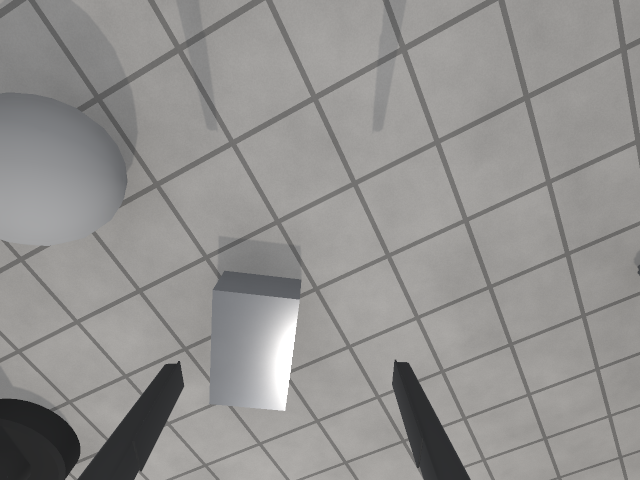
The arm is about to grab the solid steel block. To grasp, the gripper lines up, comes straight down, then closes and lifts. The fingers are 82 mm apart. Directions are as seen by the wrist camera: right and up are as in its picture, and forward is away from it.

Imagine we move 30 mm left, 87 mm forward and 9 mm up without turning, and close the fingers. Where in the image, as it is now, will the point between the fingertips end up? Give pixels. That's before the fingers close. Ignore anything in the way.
[255, 304]

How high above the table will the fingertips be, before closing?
10 mm

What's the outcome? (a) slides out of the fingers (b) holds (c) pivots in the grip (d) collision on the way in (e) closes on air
c

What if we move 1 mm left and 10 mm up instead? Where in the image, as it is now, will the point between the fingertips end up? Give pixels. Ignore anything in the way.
[285, 347]

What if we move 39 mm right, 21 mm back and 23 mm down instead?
[403, 469]

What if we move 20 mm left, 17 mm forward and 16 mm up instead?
[247, 321]

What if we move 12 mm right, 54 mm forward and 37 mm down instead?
[319, 398]

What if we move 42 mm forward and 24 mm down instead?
[296, 384]

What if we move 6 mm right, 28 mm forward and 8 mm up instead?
[306, 331]

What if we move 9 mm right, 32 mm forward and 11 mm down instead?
[313, 368]
